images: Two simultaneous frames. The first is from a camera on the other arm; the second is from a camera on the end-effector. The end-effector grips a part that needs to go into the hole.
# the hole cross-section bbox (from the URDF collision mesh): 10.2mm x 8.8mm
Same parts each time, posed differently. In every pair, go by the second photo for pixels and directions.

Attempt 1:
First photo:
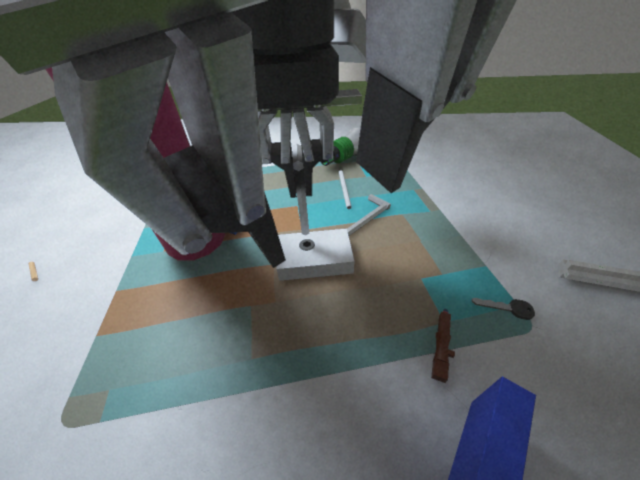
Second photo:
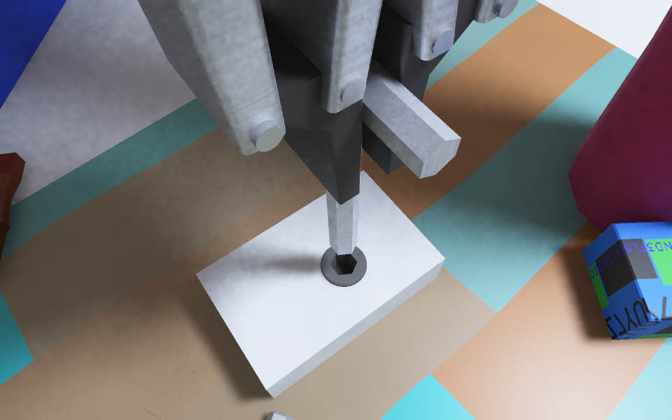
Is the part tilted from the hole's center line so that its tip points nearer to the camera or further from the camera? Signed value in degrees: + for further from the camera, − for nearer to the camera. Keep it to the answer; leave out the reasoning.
0.0
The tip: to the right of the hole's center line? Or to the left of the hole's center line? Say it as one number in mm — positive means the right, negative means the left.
0.0
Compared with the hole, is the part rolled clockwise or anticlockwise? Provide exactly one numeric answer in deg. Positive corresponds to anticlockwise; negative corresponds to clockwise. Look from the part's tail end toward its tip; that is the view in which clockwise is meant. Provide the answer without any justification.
0.0
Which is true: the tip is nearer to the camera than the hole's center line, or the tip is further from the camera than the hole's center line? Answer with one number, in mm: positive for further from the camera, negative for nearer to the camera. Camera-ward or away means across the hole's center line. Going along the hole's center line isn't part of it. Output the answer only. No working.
0.0
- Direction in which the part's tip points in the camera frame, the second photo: [0.02, 0.50, 0.87]

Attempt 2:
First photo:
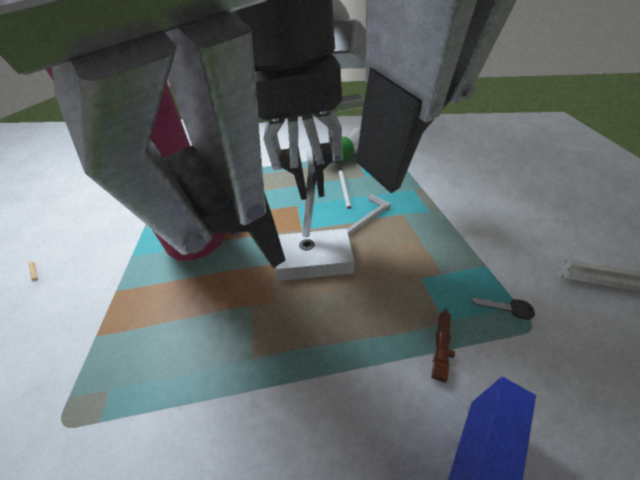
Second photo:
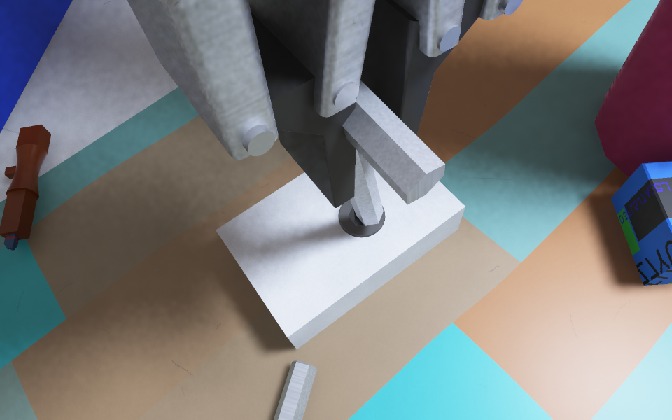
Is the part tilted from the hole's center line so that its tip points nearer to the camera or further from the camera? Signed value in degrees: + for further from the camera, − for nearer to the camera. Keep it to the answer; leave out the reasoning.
9.0
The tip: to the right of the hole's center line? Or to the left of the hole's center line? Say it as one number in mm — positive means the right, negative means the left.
3.1
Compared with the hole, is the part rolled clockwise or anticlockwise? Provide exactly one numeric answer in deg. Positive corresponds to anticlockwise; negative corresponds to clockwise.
0.4
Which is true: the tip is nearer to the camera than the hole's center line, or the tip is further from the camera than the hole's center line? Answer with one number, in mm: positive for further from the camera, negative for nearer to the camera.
-4.3
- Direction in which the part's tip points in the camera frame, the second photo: [0.17, 0.32, 0.93]

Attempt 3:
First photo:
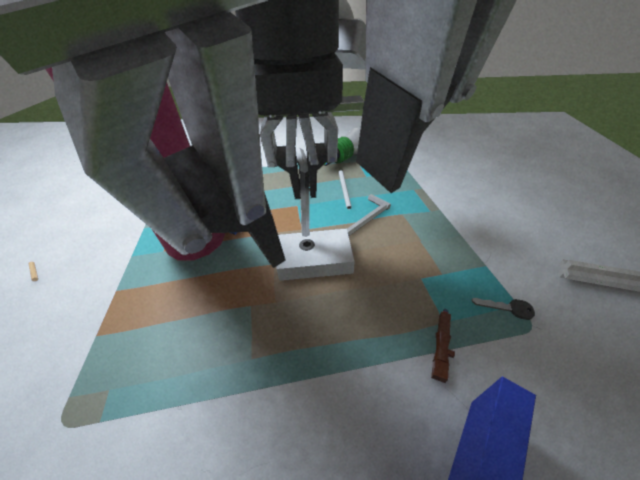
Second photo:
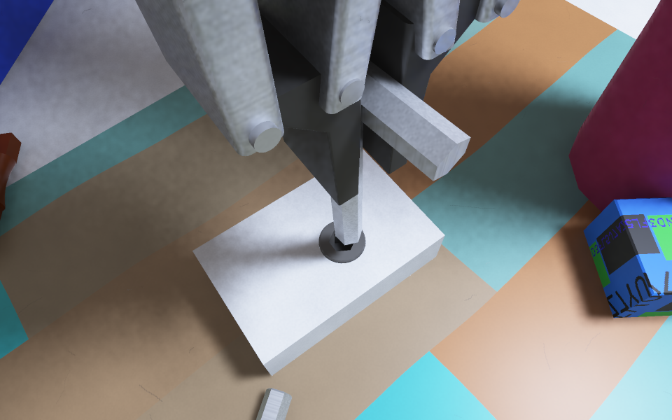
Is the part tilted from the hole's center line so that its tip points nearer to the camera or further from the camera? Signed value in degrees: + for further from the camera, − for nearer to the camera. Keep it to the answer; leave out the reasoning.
4.0
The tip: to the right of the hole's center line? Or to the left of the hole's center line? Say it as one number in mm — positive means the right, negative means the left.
2.4
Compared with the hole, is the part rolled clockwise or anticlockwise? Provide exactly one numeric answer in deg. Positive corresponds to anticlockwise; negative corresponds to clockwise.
6.5
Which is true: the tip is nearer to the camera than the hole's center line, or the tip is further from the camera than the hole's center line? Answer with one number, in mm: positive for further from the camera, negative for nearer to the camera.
-2.8
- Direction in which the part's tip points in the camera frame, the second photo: [0.05, 0.44, 0.90]

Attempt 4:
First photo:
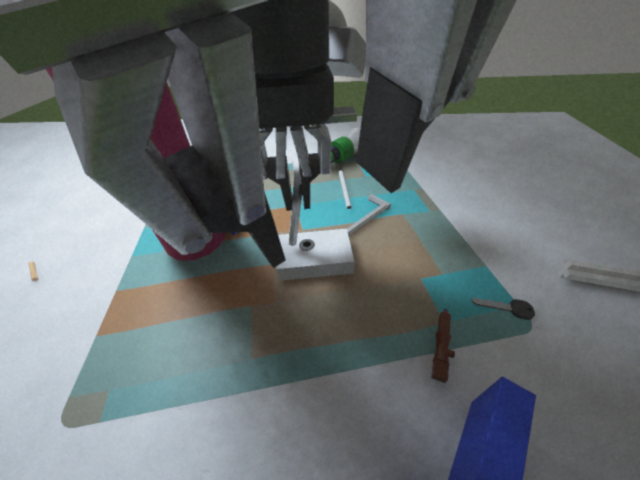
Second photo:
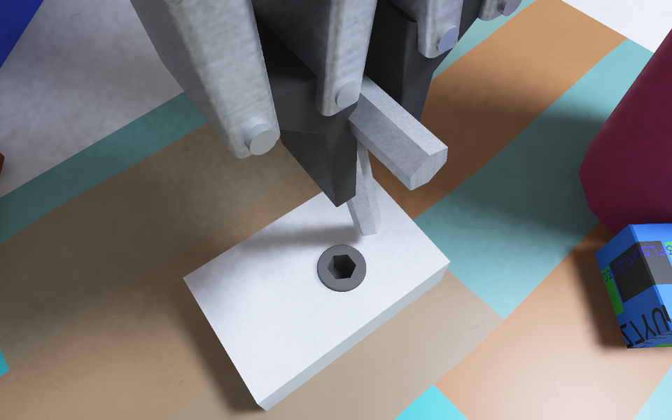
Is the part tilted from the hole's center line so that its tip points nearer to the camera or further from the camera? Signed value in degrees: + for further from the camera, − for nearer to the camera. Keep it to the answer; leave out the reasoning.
7.0
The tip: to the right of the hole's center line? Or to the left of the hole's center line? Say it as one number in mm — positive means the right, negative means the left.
8.5
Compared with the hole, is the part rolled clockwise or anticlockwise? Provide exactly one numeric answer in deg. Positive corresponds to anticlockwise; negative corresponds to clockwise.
2.1
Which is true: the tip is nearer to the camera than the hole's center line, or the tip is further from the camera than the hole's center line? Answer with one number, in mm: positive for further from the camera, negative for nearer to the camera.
13.2
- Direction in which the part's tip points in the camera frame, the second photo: [0.16, 0.39, 0.91]

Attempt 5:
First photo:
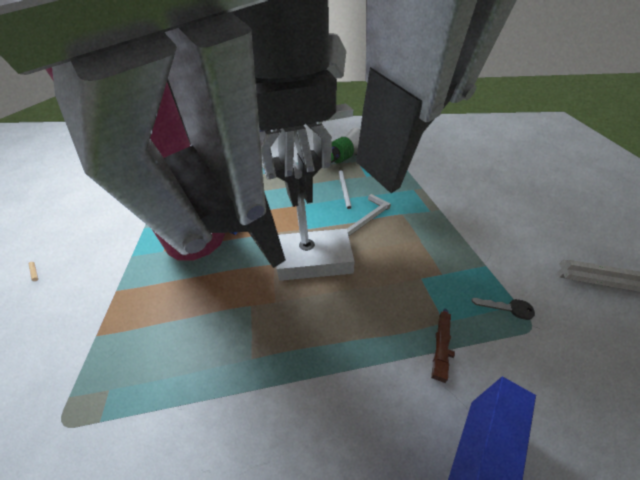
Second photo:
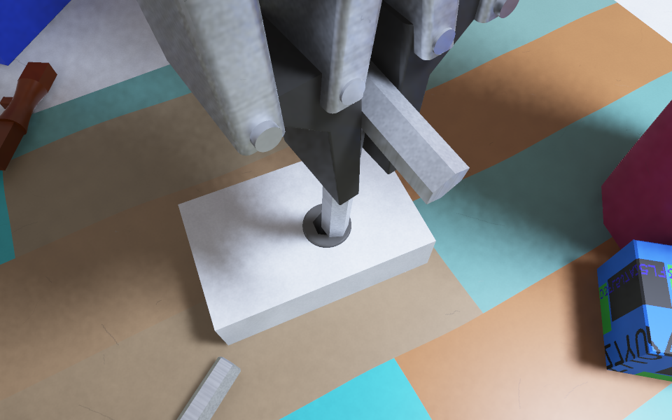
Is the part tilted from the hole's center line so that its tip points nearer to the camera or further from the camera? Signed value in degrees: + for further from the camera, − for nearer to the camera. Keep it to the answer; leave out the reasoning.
7.2
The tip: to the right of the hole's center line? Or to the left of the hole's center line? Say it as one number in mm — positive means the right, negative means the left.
2.7
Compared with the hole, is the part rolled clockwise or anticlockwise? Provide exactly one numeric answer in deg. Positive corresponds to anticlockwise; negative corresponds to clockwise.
12.9
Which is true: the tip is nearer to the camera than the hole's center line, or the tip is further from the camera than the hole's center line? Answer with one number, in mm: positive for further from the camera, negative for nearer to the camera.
-1.9
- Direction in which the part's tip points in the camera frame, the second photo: [-0.04, 0.39, 0.92]

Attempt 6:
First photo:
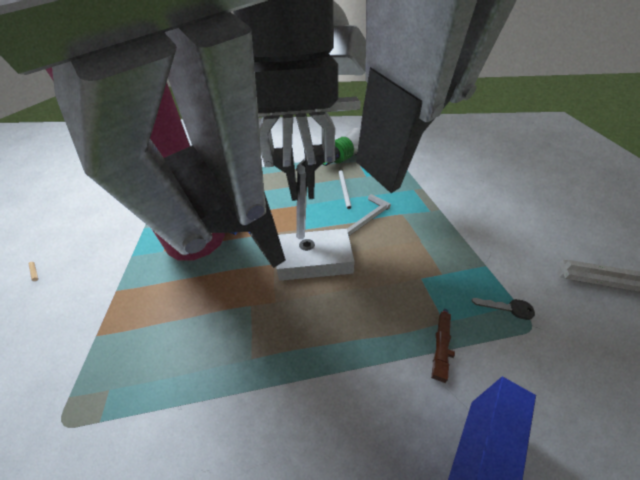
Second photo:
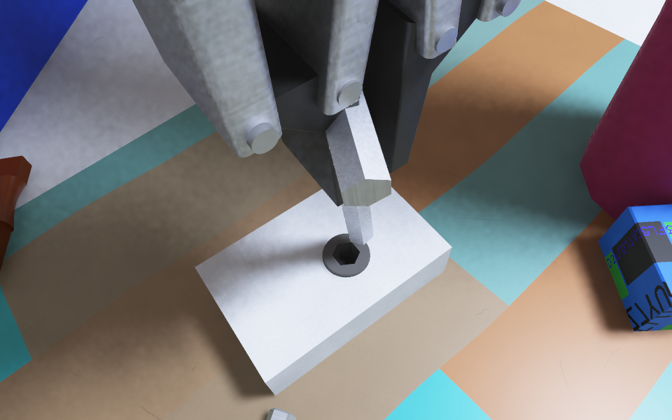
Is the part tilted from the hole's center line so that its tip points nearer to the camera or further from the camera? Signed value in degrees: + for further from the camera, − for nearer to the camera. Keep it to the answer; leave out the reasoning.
6.7
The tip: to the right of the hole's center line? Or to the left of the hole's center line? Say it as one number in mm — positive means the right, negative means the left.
5.5
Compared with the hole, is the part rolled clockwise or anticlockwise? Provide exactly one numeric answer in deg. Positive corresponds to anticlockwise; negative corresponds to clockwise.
-24.0
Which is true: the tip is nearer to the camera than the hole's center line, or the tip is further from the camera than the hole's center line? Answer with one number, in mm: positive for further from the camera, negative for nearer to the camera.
2.3
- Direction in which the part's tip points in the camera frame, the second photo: [0.12, 0.44, 0.89]
